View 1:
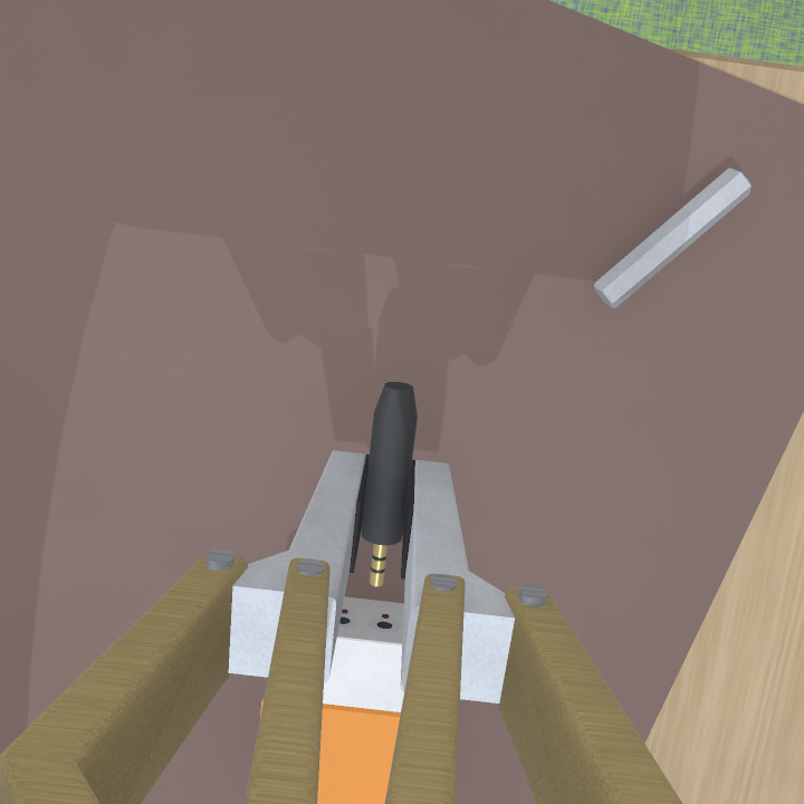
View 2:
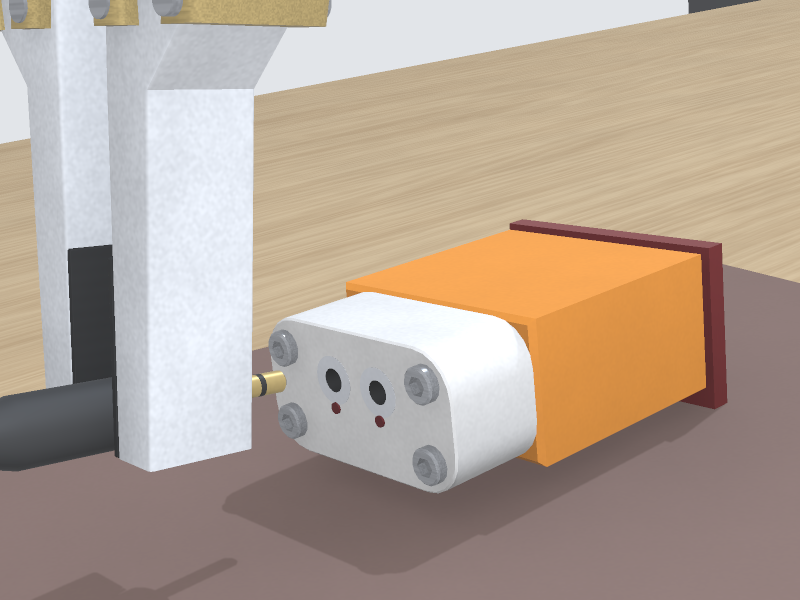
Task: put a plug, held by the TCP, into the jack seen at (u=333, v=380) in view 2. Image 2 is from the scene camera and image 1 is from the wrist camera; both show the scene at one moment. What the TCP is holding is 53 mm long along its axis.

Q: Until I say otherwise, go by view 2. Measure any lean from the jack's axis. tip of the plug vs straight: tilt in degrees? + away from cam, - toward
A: +3°

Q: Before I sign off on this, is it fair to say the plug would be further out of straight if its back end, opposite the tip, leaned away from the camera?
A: No

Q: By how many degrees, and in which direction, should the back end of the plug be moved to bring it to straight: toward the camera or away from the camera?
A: 3°, away from the camera

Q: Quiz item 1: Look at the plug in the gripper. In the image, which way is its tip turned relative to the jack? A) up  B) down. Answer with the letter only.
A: B

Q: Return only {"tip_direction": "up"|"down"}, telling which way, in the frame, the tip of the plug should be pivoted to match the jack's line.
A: {"tip_direction": "up"}

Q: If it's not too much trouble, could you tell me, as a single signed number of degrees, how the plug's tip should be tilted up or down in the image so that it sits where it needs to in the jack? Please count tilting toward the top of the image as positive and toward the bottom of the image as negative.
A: +7°

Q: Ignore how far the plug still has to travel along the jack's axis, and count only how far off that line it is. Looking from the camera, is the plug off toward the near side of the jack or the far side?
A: Near side

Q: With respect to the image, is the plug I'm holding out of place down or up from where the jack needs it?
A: up

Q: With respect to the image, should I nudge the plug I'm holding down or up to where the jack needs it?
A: down
